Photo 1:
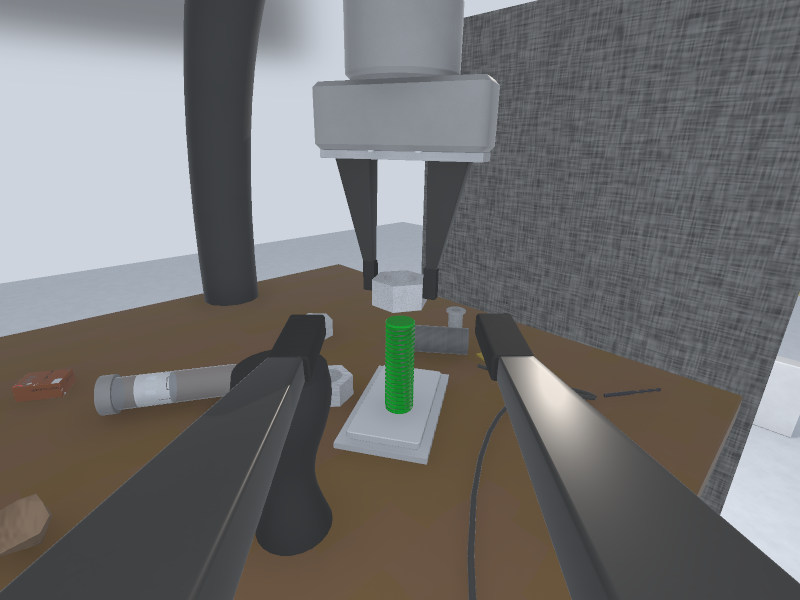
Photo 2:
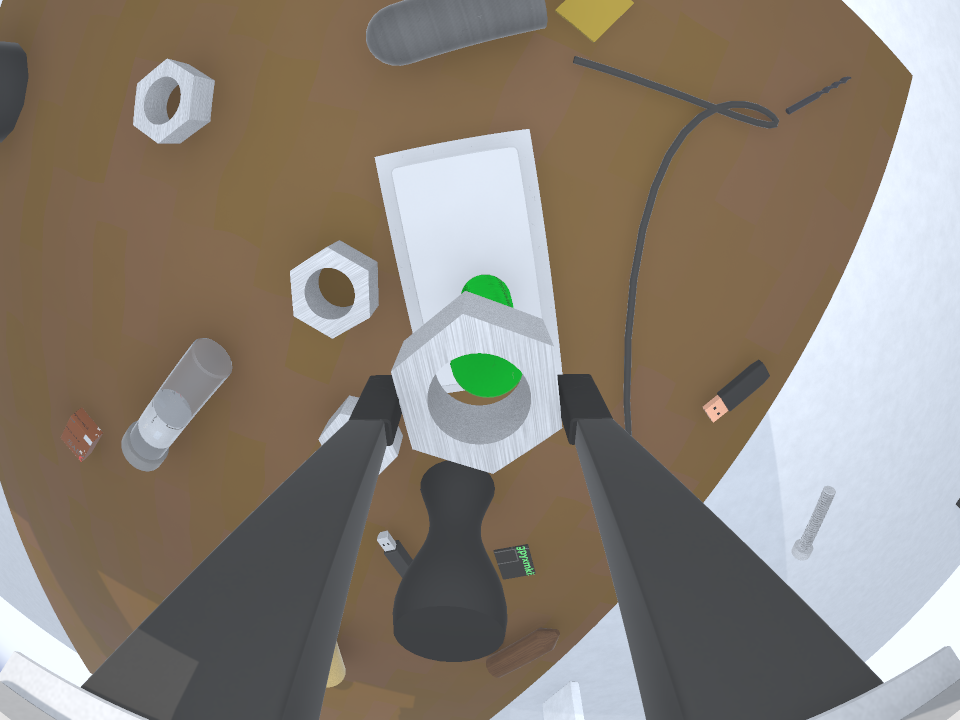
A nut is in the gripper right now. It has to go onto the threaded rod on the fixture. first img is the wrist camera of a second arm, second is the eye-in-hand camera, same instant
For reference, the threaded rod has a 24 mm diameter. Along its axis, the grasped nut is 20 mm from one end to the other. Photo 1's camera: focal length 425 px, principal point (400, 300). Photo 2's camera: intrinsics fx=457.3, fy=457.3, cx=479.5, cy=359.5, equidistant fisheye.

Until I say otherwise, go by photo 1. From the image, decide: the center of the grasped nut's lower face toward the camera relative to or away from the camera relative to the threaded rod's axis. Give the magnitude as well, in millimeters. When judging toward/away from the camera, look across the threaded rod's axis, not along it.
Away, 6.0 mm
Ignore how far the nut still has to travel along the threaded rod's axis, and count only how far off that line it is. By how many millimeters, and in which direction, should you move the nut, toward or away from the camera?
6.0 mm toward the camera
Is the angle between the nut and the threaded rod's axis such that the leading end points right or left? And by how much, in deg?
0.0°
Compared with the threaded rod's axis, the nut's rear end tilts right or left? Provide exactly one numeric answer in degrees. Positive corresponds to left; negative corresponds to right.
0.0
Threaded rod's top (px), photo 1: (400, 320)
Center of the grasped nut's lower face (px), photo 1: (399, 302)
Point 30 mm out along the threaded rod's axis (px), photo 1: (400, 283)
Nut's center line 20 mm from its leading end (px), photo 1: (400, 278)
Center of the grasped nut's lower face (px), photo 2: (479, 366)
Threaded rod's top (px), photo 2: (488, 365)
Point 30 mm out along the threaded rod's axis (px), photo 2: (490, 414)
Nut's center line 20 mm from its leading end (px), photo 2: (479, 400)
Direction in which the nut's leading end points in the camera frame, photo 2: [0.00, -0.40, 0.92]
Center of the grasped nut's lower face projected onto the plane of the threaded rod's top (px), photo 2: (479, 349)
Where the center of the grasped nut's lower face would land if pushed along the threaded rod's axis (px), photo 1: (399, 317)
